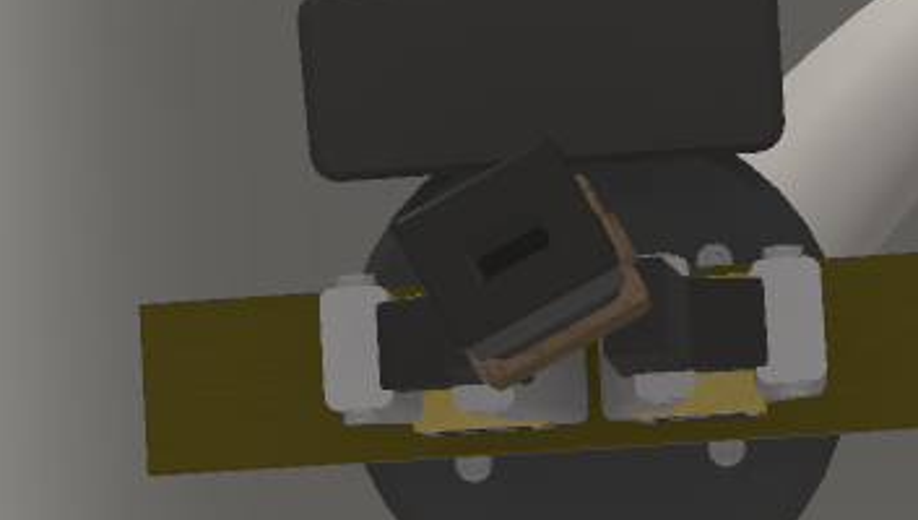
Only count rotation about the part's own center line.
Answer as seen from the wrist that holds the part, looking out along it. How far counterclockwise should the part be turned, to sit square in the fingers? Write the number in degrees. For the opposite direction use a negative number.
25

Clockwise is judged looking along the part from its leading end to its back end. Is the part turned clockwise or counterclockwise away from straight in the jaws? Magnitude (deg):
25° counterclockwise

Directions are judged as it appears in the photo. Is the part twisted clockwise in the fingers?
No

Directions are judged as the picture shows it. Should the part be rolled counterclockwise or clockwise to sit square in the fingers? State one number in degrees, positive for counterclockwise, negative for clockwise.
-25
